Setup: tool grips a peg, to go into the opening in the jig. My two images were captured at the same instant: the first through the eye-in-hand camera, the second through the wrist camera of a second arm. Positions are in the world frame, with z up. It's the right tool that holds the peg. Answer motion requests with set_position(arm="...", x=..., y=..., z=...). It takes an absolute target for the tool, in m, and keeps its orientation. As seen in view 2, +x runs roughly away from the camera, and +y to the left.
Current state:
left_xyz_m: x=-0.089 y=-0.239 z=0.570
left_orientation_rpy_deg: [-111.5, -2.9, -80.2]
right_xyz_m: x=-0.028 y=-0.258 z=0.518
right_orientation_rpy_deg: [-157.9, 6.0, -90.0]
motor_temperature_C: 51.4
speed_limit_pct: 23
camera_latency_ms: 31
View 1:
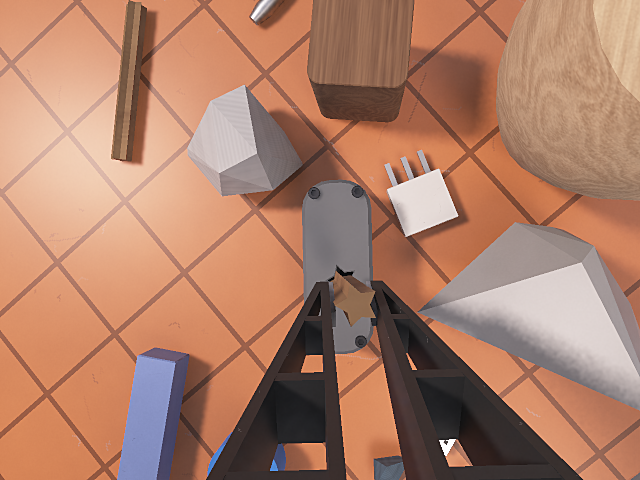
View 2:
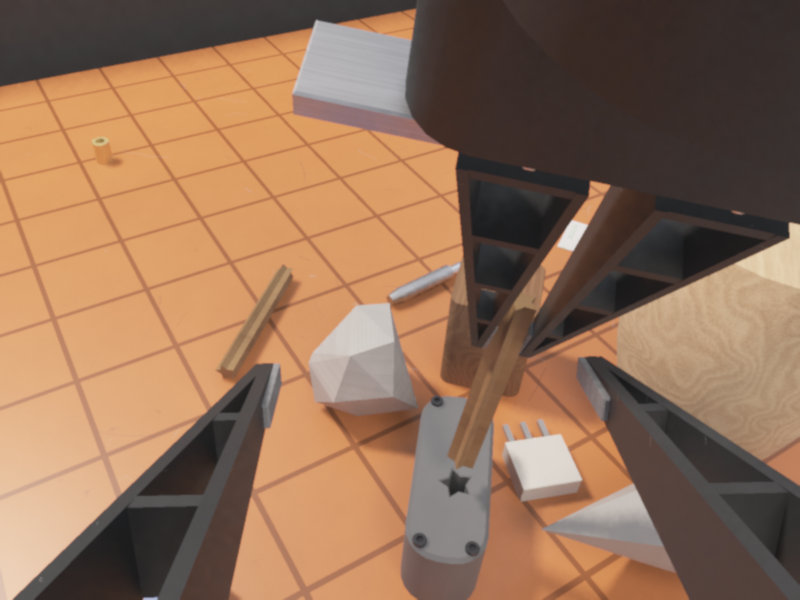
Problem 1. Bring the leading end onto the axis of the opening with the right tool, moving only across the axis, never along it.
set_position(arm="right", x=-0.028, y=-0.258, z=0.518)
